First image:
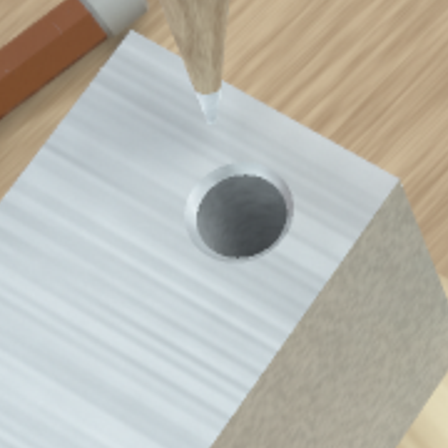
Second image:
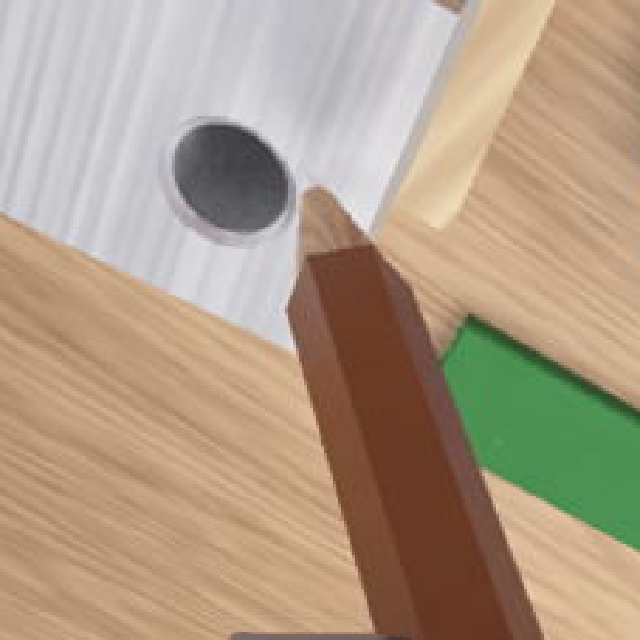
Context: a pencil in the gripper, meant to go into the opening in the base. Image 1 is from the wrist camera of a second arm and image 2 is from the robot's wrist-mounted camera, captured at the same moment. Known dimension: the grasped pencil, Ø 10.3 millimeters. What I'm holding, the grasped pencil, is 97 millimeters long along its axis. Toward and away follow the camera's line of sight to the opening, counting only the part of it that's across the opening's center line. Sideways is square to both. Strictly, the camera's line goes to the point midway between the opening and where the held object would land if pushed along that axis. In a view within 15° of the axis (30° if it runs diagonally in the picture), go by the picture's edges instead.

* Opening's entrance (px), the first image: (239, 212)
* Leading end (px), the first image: (212, 121)
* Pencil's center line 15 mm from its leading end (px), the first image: (196, 11)
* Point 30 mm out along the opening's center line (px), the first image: (157, 76)
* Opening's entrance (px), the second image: (227, 184)
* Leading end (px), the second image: (308, 174)
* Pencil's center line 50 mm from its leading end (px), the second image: (425, 531)
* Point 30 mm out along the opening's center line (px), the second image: (113, 344)
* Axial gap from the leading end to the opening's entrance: 0.4 cm
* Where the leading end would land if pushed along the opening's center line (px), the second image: (320, 155)
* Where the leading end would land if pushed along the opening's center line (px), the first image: (222, 139)
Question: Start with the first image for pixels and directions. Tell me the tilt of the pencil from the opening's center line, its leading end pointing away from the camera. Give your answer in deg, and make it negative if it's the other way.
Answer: -15.9
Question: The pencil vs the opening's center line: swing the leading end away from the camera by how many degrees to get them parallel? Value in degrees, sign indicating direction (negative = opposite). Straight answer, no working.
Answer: 15.9
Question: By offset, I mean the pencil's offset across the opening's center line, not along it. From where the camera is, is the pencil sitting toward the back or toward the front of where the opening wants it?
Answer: back
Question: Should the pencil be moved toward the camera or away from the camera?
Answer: toward the camera
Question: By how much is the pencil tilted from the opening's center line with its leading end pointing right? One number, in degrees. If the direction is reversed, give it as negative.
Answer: -17.4
